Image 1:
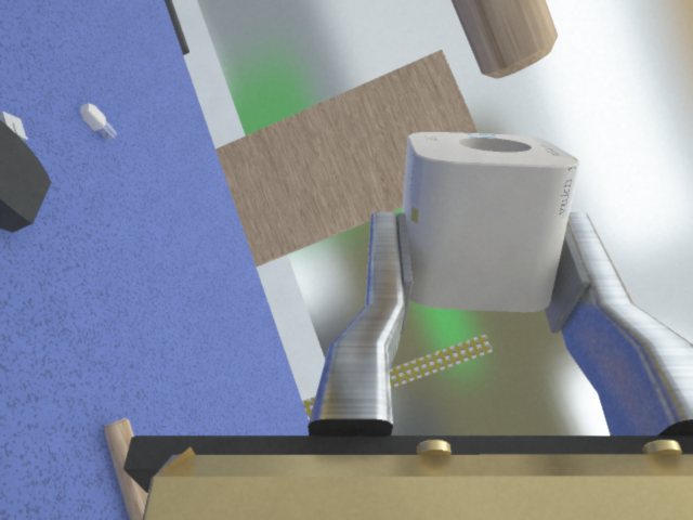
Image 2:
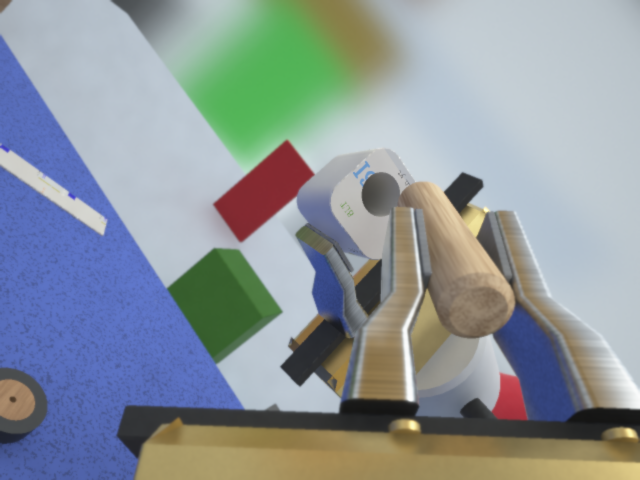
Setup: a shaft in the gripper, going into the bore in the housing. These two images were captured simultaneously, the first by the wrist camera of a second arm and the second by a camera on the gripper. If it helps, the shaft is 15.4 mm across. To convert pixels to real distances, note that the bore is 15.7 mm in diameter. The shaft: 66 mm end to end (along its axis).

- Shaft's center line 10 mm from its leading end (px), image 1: (503, 15)
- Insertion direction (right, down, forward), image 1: [-0.03, 0.91, 0.41]
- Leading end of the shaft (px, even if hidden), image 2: (420, 202)
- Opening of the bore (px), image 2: (381, 194)
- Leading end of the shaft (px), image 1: (522, 64)
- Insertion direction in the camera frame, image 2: [-0.40, -0.09, 0.91]
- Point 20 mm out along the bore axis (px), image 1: (508, 46)
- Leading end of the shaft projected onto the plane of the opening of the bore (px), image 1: (508, 149)
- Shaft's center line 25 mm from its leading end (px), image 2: (436, 232)
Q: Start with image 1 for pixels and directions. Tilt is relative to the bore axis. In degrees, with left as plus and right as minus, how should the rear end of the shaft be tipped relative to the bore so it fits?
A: -29°
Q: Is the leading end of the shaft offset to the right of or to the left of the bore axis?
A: Right
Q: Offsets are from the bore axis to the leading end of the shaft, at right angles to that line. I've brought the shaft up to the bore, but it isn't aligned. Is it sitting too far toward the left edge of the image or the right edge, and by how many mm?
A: The right edge, 3.2 mm
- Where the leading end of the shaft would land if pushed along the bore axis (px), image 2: (392, 201)
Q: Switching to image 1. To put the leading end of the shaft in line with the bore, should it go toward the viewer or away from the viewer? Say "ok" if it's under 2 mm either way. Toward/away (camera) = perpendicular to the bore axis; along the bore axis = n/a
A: Away
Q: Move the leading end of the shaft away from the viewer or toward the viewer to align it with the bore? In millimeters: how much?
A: 4.1 mm away
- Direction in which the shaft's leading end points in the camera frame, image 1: [0.47, 0.82, 0.32]
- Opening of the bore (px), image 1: (494, 144)
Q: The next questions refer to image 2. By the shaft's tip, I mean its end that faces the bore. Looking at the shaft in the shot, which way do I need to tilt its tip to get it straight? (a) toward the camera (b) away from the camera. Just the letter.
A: a
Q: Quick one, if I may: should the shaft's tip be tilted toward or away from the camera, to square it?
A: Toward
